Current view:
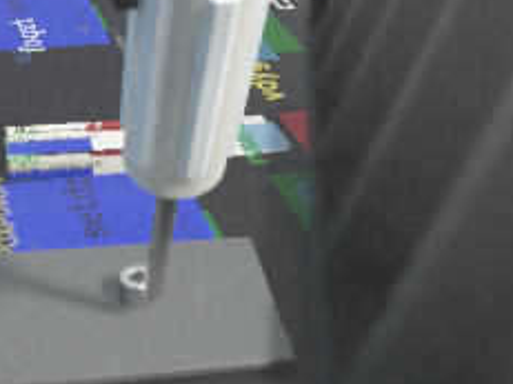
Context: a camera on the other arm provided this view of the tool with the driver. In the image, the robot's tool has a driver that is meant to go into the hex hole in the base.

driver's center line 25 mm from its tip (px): (162, 229)
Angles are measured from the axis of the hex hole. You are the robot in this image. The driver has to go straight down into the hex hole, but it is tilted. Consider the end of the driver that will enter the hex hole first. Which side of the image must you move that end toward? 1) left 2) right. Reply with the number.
2
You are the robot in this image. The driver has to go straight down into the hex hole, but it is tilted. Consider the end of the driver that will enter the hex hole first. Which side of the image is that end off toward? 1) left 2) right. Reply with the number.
1
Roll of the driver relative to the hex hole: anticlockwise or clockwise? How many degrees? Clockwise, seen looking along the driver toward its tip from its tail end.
Unclear from this view: probably between 15 degrees clockwise and 29 degrees anticlockwise. I'd look again from closer, or from another side.
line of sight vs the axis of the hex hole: 52 degrees
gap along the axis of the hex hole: 3.8 mm
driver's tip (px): (152, 292)
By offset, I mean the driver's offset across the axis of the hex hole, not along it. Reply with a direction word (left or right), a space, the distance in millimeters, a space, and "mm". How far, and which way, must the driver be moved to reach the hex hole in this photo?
left 3.5 mm
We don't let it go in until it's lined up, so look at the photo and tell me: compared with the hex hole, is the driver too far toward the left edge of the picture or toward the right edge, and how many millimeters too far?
Toward the right edge, 3.5 mm
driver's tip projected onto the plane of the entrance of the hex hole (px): (152, 306)
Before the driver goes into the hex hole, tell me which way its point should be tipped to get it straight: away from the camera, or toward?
Toward
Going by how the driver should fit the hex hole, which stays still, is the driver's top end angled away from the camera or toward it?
The top end is angled 20 degrees toward the camera.
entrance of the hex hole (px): (137, 275)
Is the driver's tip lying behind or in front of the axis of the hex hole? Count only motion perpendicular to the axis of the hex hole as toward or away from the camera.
in front
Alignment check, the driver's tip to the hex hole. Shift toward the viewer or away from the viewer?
away
